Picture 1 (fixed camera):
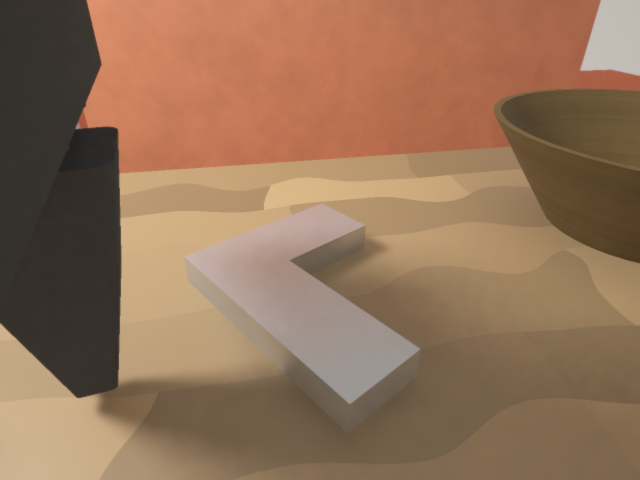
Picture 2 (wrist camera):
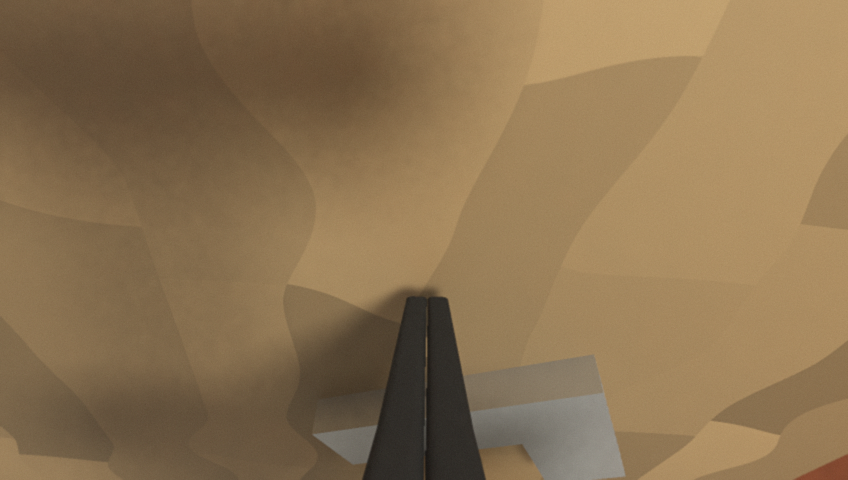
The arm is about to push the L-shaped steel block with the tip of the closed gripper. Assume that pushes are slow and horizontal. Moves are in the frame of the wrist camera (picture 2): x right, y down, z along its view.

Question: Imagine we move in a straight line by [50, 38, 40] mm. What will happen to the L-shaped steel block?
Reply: It slides, and turns clockwise by about 30° (seen from above).

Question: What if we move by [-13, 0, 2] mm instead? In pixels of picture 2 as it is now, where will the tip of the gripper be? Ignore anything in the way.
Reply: [375, 305]

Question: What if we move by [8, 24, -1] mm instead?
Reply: [460, 406]
